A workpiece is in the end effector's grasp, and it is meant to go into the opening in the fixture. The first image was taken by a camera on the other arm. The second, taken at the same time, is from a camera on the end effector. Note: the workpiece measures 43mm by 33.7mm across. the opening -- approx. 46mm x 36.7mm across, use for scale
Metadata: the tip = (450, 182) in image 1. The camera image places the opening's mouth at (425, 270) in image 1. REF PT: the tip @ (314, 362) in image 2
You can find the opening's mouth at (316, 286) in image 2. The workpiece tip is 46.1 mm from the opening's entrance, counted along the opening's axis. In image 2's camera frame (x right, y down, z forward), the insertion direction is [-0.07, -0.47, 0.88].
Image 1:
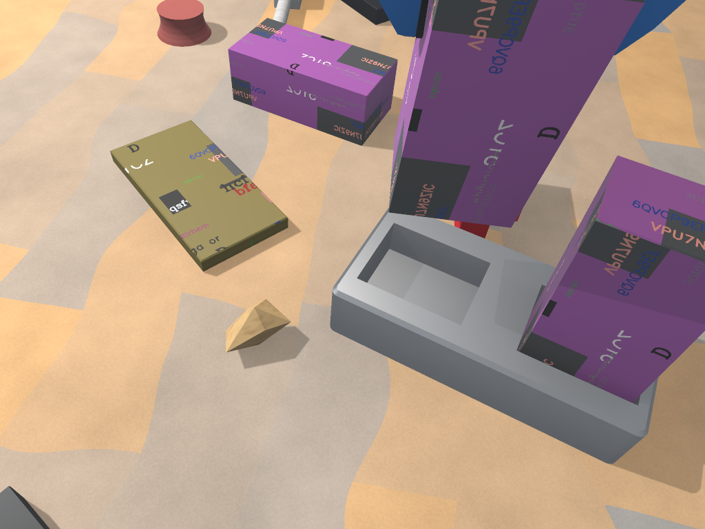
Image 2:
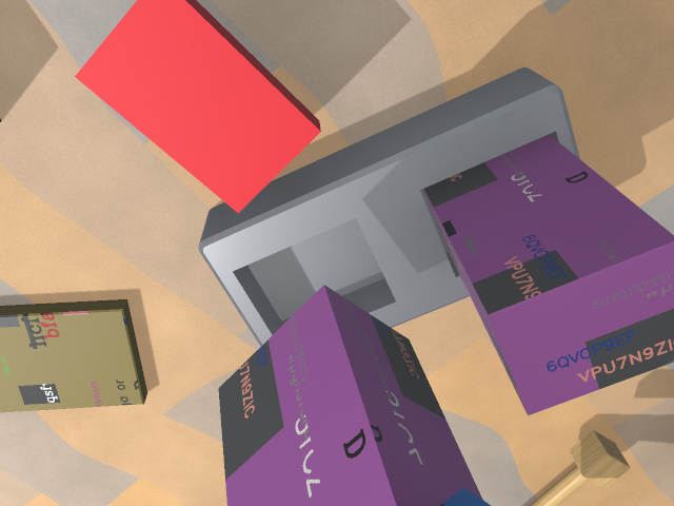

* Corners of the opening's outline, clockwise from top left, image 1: (394, 222), (490, 263), (460, 325), (356, 278)
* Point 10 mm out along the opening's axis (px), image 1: (429, 255)
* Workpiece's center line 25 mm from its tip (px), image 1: (467, 135)
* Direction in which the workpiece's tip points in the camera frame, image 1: [-0.08, 0.48, 0.87]
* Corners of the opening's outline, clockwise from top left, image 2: (232, 271), (355, 217), (396, 301), (280, 348)
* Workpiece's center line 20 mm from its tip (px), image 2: (329, 417)
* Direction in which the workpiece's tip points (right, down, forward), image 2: [-0.21, -0.55, 0.81]
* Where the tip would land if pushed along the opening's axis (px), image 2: (310, 277)
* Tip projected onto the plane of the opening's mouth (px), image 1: (428, 263)

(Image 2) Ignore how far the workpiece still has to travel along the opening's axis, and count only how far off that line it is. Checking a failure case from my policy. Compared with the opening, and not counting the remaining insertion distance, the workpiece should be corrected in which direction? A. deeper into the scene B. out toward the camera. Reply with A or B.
A

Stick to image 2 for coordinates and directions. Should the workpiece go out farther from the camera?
Yes

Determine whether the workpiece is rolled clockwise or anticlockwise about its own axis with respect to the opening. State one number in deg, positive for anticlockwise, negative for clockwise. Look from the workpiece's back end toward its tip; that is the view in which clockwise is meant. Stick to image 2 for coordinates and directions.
+23

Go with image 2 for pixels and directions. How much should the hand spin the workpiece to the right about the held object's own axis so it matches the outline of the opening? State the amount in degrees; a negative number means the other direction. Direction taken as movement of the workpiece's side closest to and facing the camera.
+23

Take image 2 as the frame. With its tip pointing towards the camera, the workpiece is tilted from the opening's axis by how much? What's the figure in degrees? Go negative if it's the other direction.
+6

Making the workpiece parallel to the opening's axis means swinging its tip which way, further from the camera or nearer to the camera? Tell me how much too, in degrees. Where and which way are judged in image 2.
6 degrees further

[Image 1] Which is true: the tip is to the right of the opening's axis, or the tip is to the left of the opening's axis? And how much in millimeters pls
0.5 mm right

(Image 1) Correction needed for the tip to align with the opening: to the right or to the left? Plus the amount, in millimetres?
0.5 mm left
